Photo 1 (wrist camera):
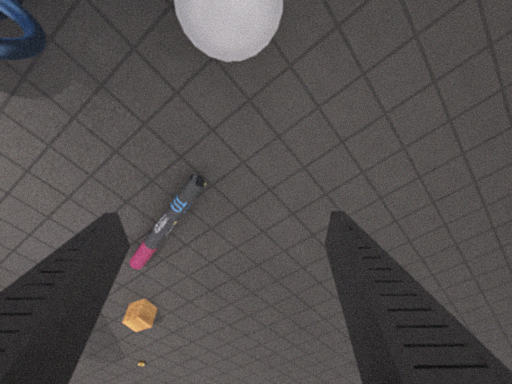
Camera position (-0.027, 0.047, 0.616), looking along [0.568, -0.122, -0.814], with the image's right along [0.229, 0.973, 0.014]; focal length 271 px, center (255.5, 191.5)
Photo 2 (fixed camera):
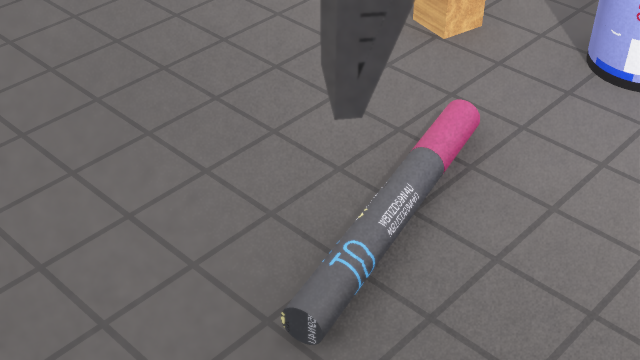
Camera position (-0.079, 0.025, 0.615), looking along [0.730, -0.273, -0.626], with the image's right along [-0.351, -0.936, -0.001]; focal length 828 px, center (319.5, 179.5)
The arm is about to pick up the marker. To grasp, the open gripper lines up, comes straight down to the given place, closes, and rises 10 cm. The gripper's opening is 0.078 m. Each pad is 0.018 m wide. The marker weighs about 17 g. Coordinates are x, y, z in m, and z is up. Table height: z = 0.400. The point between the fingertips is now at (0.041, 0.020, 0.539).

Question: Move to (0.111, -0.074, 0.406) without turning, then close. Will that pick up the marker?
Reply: Yes.

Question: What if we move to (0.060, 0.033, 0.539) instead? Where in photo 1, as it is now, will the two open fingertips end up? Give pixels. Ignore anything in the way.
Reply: (176, 257) and (362, 256)

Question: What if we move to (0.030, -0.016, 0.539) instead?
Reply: (23, 227) and (230, 226)

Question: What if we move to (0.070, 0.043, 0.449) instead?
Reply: (223, 165) and (333, 164)

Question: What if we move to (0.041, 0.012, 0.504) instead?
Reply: (137, 182) and (295, 182)
